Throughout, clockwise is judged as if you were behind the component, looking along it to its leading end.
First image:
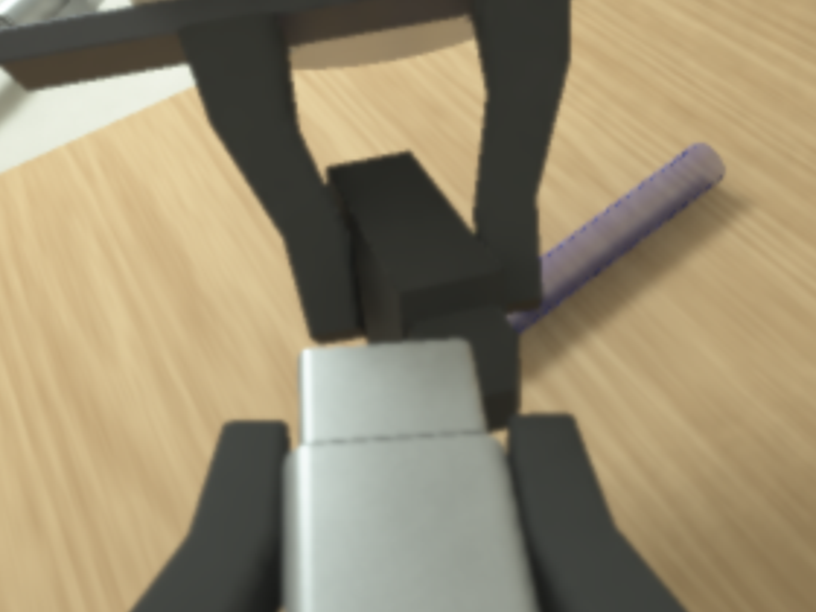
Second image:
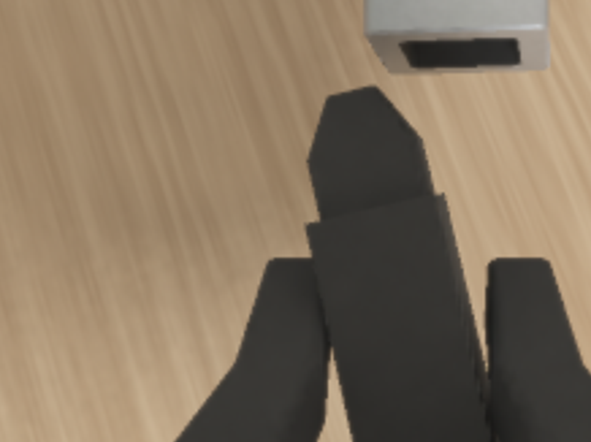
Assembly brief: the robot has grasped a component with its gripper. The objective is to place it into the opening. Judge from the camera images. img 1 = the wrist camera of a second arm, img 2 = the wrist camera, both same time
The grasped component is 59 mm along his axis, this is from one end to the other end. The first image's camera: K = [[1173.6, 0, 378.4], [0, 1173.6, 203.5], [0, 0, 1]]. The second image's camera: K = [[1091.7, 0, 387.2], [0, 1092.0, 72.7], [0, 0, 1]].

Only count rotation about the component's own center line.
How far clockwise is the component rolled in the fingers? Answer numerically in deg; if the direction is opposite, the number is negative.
-5
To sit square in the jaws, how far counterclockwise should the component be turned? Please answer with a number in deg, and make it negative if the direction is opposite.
-5
